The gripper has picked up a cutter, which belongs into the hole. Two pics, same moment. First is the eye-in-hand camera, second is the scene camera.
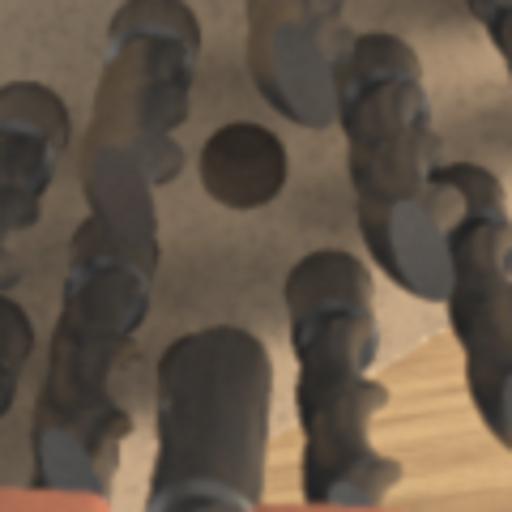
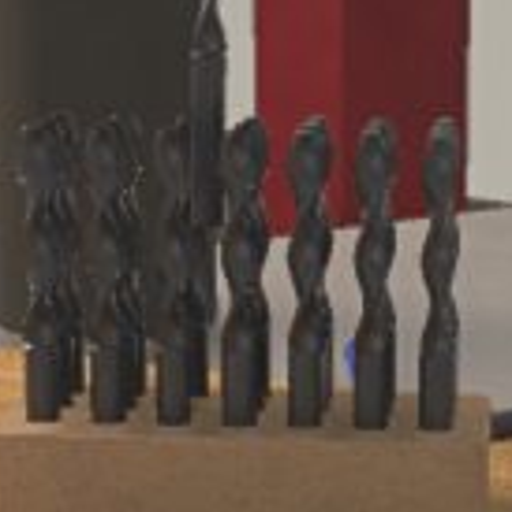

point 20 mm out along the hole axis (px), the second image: (182, 325)
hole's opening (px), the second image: (183, 408)
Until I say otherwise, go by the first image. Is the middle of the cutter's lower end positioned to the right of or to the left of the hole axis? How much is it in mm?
1.5 mm left
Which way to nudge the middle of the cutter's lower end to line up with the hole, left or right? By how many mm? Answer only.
1.5 mm right
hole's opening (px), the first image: (243, 166)
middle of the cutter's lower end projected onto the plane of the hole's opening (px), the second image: (210, 403)
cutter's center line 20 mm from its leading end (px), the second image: (208, 140)
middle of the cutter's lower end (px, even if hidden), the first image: (224, 370)
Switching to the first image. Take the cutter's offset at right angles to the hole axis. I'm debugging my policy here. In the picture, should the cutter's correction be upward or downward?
Upward
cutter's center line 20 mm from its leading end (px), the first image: (212, 445)
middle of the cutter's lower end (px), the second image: (207, 225)
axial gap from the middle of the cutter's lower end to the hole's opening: 43.0 mm
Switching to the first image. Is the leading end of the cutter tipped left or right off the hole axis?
right
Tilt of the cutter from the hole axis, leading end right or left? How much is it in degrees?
2° right
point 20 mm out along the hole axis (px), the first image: (243, 213)
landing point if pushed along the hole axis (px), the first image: (226, 243)
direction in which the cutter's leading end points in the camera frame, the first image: [0.09, -0.33, 0.94]
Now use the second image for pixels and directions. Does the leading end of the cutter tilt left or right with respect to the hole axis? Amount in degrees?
1° left
